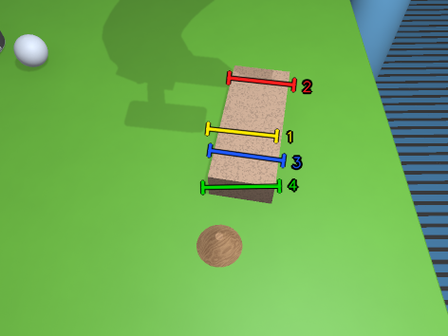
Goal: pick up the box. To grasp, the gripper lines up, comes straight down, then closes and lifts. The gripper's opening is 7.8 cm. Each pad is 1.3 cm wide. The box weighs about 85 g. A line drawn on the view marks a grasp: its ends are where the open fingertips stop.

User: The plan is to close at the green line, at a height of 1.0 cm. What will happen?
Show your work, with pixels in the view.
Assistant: Open fingertips: (202, 187) and (279, 186)
Way in: clear.
The fingers overlap it by 2.3 cm from their tips.
Width at the pads: 6.7 cm
Once gripped, the pads press on it about 5° from head-on.
Weight: about 85 g
Center of mass: (251, 129), 7.3 cm horizontally from the middle of where it's gripped
The pads can hold that.
Answer: It's held firmly, and lifts cleanly.
